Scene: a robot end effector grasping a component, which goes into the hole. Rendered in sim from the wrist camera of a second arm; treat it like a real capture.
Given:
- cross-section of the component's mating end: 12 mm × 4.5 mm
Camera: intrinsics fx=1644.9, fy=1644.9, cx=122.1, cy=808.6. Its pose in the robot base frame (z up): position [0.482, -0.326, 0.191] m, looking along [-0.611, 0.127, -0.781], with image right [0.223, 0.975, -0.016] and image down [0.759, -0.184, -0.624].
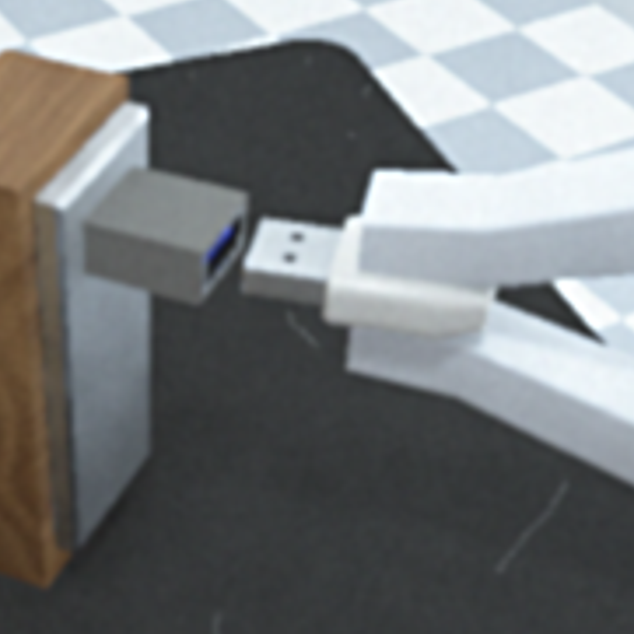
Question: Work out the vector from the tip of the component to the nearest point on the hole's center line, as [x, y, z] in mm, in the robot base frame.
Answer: [0.2, -0.1, 0.0]
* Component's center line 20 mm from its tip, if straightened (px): (387, 290)
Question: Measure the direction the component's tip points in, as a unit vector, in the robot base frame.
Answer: [-0.48, -0.88, 0.01]
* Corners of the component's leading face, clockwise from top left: (262, 218), (260, 246), (241, 294), (243, 265)
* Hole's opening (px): (223, 249)
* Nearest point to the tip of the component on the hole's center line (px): (251, 256)
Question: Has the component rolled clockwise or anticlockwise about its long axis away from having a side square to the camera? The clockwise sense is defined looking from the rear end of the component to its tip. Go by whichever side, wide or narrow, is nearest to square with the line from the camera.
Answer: Anticlockwise
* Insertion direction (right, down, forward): [-0.90, -0.33, 0.28]
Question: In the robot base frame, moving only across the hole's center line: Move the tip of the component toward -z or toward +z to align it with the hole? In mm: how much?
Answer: 0.0 mm
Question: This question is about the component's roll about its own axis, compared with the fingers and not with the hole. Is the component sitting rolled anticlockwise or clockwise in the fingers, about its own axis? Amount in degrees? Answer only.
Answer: 9 deg clockwise
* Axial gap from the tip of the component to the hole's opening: 4.3 mm
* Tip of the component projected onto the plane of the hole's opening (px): (223, 248)
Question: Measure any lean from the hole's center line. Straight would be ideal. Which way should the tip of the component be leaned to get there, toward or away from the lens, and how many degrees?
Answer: Away from the lens, 9°
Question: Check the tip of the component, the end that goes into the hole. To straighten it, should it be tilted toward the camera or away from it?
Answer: Away from it
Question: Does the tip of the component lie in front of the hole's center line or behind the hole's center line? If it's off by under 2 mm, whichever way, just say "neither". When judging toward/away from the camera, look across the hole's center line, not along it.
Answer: neither
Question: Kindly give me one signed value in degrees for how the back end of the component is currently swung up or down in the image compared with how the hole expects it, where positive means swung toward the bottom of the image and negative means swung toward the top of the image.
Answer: -6°
